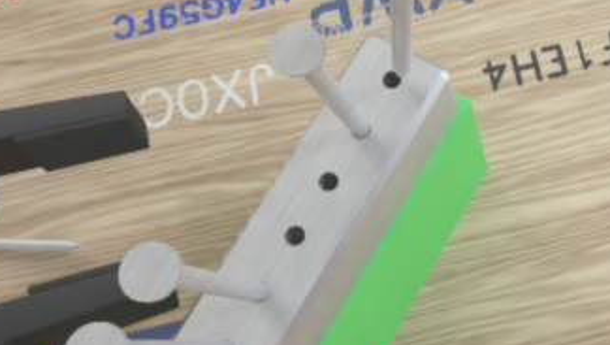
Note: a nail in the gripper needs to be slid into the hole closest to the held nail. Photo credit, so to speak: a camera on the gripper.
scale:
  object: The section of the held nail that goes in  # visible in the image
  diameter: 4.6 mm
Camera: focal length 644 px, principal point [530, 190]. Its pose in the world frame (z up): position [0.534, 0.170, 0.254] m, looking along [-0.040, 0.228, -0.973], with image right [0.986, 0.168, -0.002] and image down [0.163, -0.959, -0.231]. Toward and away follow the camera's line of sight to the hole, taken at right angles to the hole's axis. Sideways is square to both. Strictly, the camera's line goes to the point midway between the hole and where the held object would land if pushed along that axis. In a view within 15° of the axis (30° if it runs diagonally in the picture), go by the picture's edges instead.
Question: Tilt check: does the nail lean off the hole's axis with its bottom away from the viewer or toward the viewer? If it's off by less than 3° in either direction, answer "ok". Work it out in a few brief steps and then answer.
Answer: Bottom at [401, 77]
30 mm back along its center line: [401, 22]
If it were straight, that would be at [373, 19]
The difference has a component of 13.4 px toward the viewer
At about 4.39 px/mm, that's 13.4 / 4.39 = 3.1 mm
Its tail end leans asin(3.1 / 30) = 6° that way, so its bottom points away from the viewer
Answer: away
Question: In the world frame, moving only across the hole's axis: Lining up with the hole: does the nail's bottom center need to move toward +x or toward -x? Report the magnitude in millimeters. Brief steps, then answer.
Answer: Move to the right ≈ -2.4 mm, along [0.80, 0.61, 0.00]
Move away from the viewer ≈ 1.2 mm, along [-0.61, 0.80, 0.00]
x: -2.4 × 0.8 + 1.2 × -0.61 = -2.7 mm
Answer: 2.7 mm -x
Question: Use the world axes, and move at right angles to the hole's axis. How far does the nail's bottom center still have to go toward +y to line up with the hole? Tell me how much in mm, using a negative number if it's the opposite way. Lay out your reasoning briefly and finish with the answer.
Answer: Move to the right ≈ -2.4 mm, along [0.80, 0.61, 0.00]
Move away from the viewer ≈ 1.2 mm, along [-0.61, 0.80, 0.00]
y: -2.4 × 0.61 + 1.2 × 0.8 = -0.5 mm
Answer: -0.5
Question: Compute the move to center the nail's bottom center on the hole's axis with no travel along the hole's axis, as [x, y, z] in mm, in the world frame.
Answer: [-2.7, -0.5, 0.0]
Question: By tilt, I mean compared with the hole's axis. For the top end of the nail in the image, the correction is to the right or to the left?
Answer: left
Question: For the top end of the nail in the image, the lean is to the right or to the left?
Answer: right
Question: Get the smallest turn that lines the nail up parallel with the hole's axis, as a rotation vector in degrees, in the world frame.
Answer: [1, -11, 0]
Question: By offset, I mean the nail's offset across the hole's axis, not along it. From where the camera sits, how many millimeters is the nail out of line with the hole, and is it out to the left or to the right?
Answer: 2.4 mm, to the right
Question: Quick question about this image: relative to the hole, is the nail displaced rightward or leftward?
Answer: It's displaced rightward.
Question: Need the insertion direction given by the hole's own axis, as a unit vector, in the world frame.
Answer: [0.00, 0.00, -1.00]
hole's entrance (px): [392, 79]
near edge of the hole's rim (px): [396, 87]
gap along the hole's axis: 1.3 mm
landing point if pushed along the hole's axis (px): [402, 79]
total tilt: 11°
